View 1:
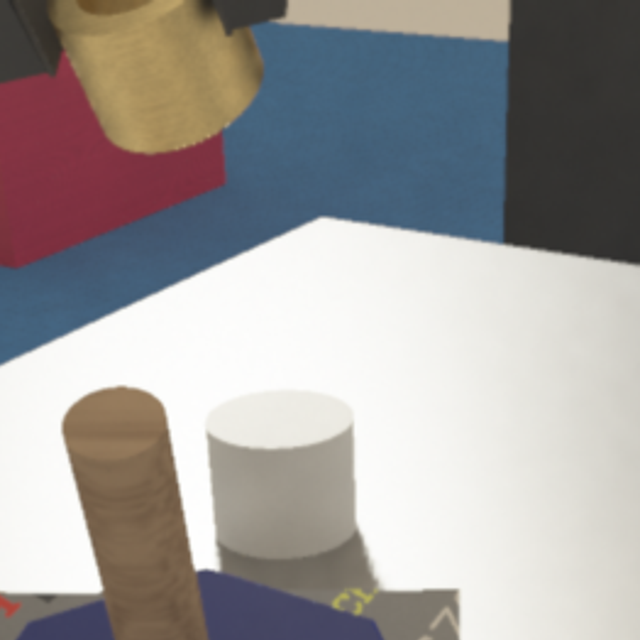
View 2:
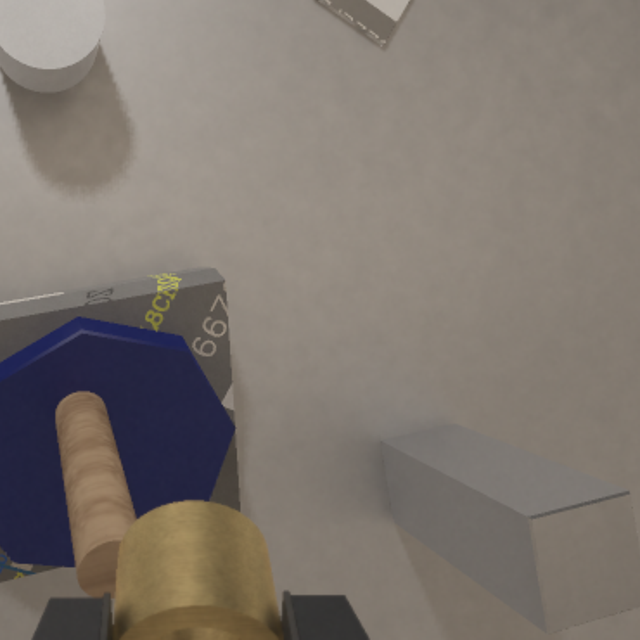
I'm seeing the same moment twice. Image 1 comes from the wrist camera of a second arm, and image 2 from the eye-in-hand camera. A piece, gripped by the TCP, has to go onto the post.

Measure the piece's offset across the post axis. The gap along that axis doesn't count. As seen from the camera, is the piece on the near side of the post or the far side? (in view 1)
far

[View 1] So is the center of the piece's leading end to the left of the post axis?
No

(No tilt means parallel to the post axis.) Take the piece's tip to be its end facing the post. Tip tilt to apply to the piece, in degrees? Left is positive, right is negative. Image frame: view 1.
+14°

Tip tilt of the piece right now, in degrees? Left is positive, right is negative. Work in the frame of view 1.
-14°
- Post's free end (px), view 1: (114, 422)
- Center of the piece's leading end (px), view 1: (183, 95)
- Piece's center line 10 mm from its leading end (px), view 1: (153, 26)
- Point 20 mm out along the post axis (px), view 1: (87, 300)
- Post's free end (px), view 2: (113, 570)
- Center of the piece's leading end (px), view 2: (193, 557)
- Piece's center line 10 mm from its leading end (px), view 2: (196, 619)
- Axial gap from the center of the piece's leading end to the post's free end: 29.6 mm
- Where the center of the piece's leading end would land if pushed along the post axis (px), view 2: (150, 439)
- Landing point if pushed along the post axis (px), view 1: (209, 284)

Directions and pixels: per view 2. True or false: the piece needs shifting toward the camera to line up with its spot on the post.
False
